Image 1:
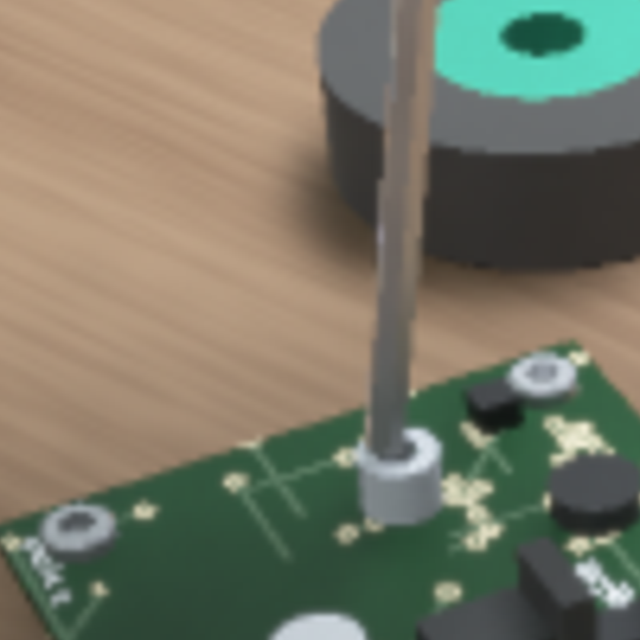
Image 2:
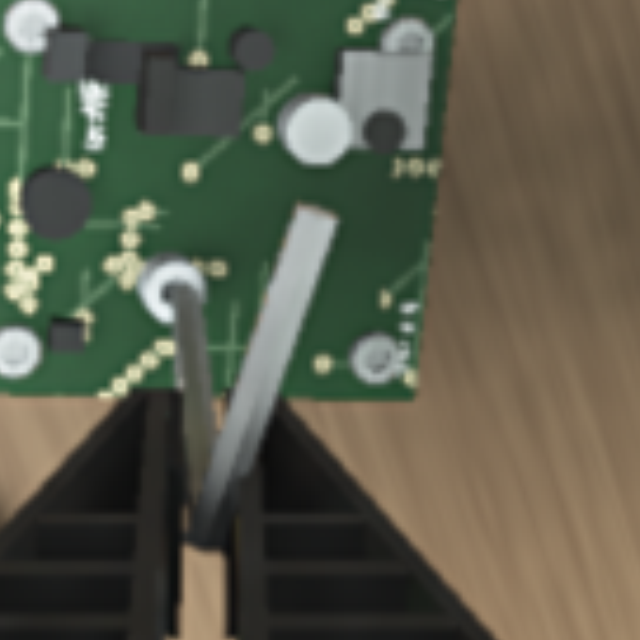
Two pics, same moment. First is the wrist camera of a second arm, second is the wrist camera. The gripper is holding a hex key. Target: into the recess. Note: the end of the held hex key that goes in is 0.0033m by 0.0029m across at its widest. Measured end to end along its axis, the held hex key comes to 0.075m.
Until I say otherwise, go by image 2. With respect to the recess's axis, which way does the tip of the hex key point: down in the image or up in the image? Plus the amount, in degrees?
Down, 1 degree
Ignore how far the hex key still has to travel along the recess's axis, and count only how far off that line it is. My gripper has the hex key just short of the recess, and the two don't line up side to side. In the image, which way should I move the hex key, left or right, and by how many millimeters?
Left, 1 mm
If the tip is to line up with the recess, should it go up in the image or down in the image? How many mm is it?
0 mm
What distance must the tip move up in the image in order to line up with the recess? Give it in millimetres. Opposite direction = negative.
0
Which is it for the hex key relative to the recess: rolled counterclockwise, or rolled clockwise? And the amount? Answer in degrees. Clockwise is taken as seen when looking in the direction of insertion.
Hard to tell from this view: probably between 39 degrees clockwise and 1 degree clockwise. A closer look or another angle would help.
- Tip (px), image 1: (384, 449)
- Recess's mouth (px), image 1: (397, 451)
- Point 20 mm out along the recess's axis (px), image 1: (372, 241)
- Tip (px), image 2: (185, 296)
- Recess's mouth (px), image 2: (176, 293)
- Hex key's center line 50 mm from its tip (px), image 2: (198, 435)
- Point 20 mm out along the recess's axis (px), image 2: (212, 343)
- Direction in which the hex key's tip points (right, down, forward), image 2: [-0.04, -0.26, 0.96]
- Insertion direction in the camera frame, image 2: [-0.20, -0.28, 0.94]
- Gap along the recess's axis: 0 mm
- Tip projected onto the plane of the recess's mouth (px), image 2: (184, 295)
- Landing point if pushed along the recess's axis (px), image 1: (384, 453)
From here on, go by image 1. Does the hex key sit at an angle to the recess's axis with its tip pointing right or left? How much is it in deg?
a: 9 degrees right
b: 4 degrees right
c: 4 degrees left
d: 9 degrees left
d
